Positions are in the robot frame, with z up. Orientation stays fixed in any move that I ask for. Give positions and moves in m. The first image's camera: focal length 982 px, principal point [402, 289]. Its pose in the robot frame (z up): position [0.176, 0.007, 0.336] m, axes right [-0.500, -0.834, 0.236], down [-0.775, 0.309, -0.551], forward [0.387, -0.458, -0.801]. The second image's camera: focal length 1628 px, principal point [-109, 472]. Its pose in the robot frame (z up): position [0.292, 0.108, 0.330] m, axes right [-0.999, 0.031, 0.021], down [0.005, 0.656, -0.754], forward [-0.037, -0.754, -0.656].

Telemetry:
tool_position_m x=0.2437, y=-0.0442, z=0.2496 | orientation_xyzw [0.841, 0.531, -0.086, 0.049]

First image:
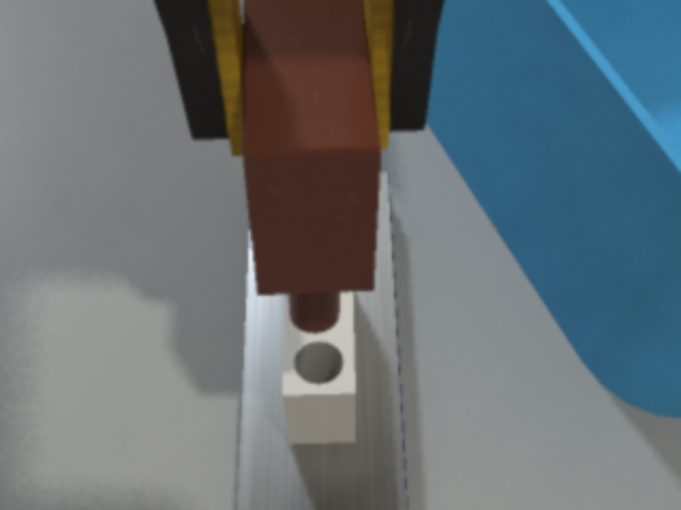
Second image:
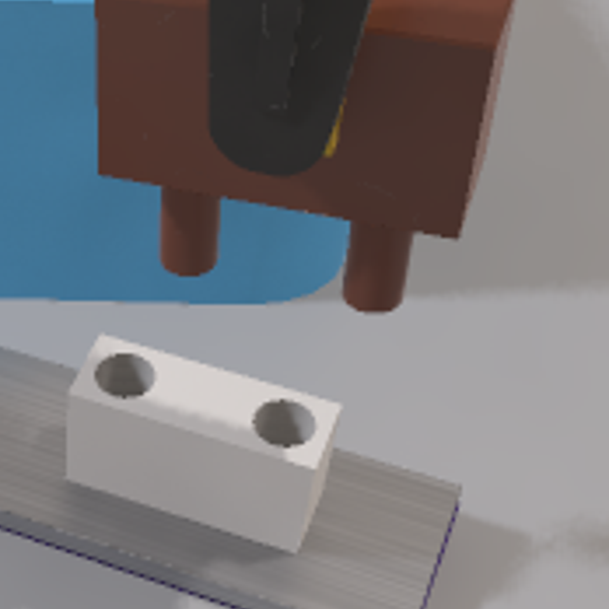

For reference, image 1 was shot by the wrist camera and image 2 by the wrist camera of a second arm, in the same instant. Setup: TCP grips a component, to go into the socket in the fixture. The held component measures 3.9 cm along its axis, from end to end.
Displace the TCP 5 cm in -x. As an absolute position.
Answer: x=0.1937, y=-0.0442, z=0.2496
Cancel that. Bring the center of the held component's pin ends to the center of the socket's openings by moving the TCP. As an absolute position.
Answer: x=0.2475, y=-0.0520, z=0.2258
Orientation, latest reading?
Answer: [0.841, 0.531, -0.086, 0.049]
